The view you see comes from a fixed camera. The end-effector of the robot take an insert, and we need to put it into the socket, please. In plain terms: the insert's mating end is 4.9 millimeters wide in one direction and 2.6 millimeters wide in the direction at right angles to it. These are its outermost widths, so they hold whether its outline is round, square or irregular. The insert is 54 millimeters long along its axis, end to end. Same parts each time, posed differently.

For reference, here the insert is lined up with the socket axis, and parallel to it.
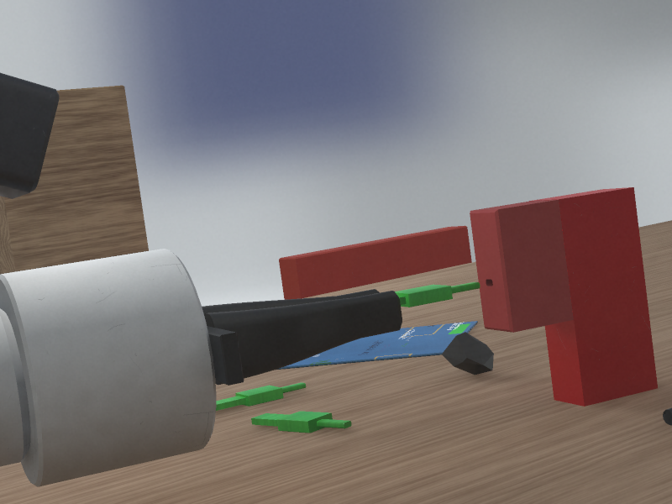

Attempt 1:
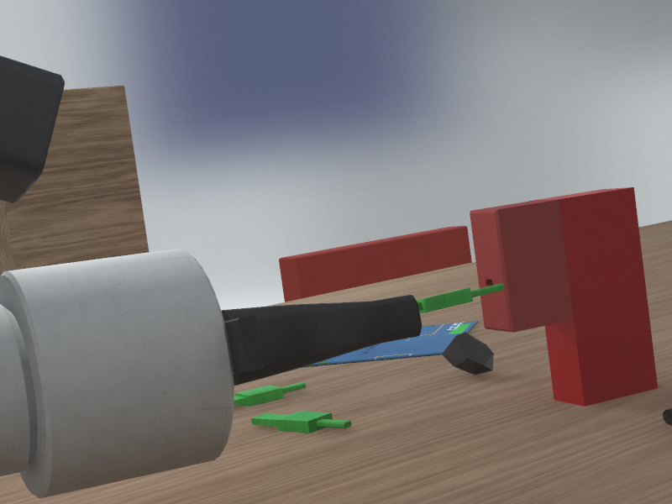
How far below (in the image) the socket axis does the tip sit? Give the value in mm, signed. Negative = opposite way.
2.5
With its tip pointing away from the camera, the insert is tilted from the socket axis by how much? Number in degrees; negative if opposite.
-7
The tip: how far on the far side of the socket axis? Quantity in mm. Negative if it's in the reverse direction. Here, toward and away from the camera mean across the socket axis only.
-23.3
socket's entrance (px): (489, 282)

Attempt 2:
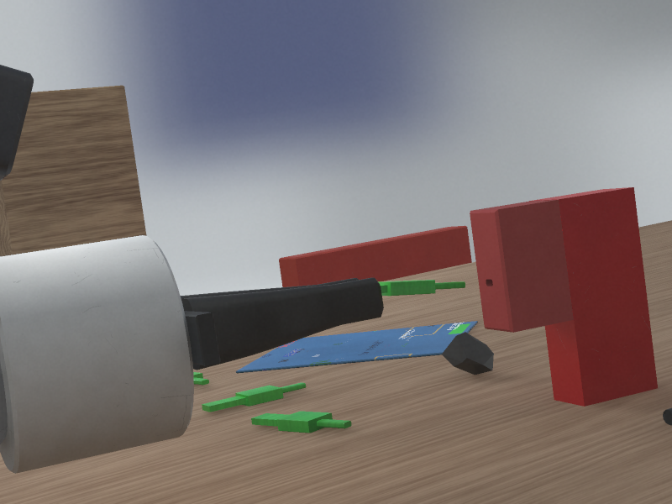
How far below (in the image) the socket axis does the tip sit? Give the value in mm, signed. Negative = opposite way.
-1.2
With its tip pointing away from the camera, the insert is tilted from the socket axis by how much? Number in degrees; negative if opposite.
-2
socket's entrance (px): (489, 282)

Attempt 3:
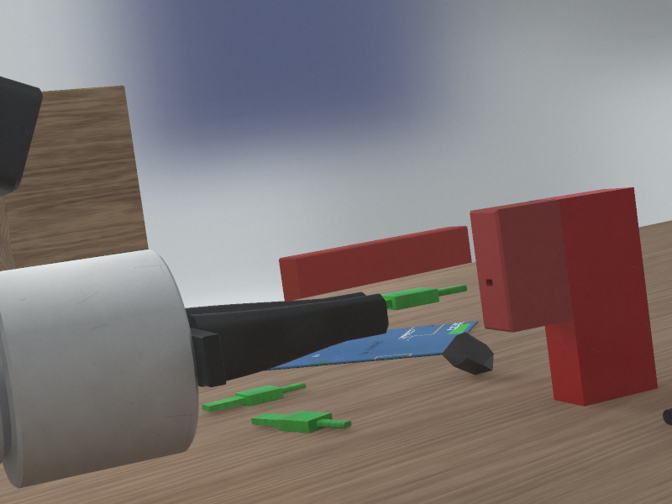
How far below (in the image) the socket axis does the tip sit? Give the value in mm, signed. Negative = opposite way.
0.1
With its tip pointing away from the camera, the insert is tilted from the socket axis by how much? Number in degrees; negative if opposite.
0
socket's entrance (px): (489, 282)

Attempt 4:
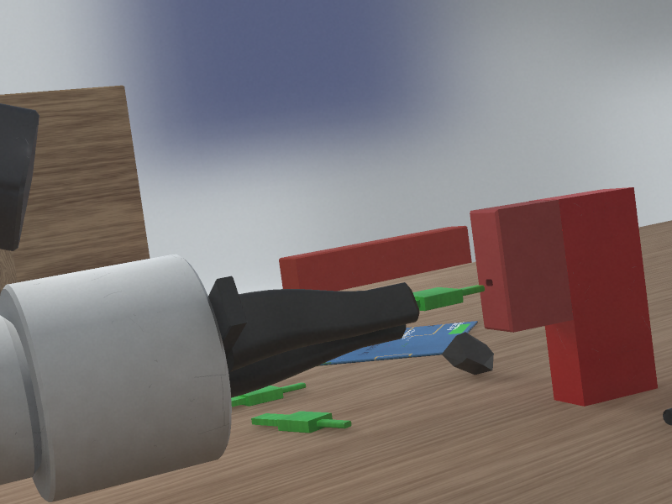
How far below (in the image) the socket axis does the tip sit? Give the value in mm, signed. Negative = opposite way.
1.4
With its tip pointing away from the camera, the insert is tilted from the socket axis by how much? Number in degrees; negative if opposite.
11
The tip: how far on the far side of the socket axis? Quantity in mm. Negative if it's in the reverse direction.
-3.1
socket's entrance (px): (489, 282)

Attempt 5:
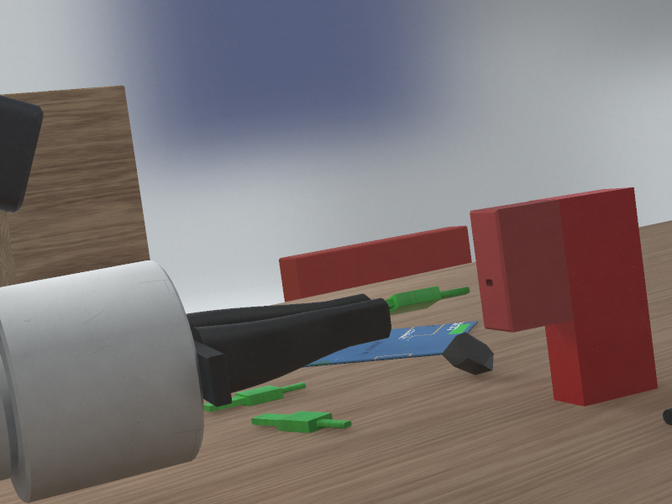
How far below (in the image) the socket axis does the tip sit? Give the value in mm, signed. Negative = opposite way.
1.4
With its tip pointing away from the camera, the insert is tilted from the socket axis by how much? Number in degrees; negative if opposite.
0
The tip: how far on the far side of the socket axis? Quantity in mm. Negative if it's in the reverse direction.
-0.3
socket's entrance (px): (489, 282)

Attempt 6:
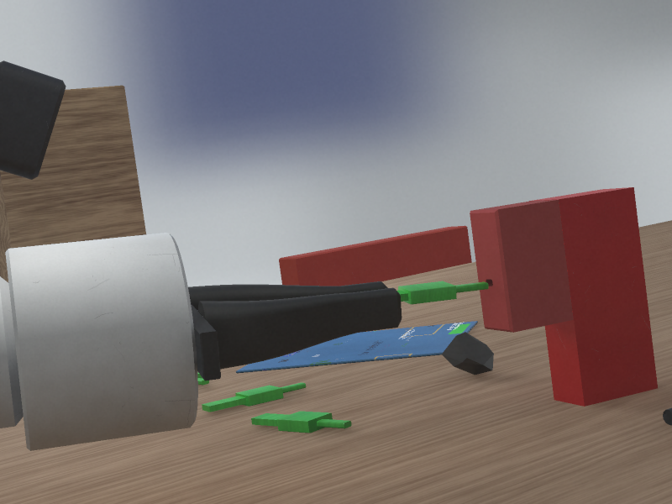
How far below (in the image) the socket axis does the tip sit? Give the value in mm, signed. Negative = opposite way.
0.8
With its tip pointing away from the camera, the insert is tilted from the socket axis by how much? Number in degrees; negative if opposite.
-8
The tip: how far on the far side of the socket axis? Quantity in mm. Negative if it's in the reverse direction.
-0.9
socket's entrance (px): (489, 282)

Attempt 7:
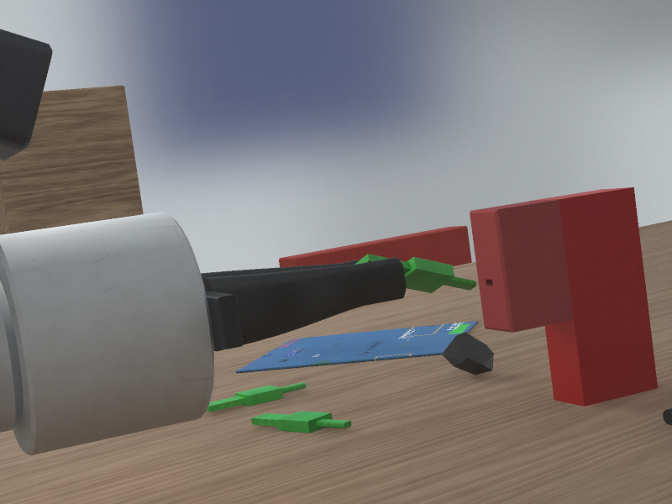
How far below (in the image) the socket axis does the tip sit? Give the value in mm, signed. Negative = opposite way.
-0.2
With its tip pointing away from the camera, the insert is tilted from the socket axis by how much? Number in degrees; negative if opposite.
12
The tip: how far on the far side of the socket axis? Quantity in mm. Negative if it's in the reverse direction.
-3.4
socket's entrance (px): (489, 282)
